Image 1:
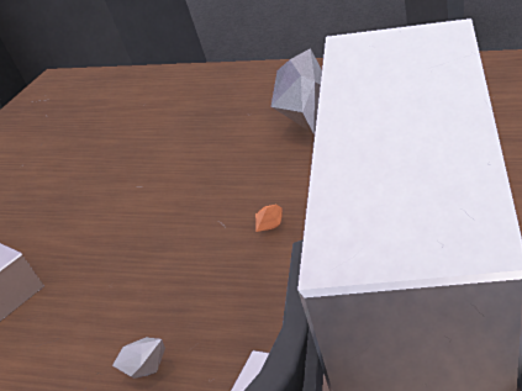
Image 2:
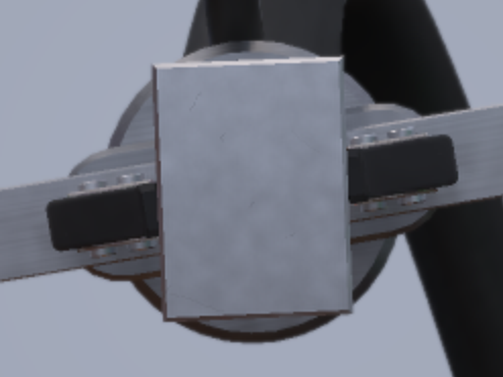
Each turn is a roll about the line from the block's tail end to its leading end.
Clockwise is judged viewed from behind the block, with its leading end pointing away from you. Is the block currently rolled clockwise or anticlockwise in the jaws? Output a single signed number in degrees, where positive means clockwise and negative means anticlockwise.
-7
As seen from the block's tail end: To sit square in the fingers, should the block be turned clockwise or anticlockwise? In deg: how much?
7° clockwise
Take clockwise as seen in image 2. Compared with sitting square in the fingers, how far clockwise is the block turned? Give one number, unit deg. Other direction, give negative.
7
